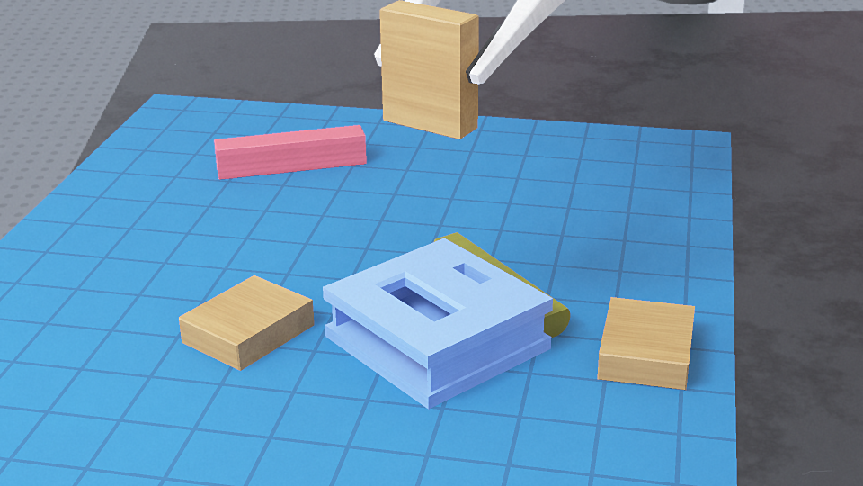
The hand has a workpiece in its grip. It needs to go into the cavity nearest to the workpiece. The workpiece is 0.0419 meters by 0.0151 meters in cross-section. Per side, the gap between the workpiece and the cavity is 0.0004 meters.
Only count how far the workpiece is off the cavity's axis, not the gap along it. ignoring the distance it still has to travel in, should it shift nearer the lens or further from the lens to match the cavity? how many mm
nearer the lens, 4.1 mm
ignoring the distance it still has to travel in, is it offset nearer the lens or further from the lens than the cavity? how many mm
further from the lens, 4.1 mm
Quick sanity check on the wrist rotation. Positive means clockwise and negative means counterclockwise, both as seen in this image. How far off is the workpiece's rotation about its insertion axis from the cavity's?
-17.6°
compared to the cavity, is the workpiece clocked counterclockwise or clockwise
counterclockwise
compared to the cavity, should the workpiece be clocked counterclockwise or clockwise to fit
clockwise
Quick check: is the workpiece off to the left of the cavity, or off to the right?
It's off to the right.
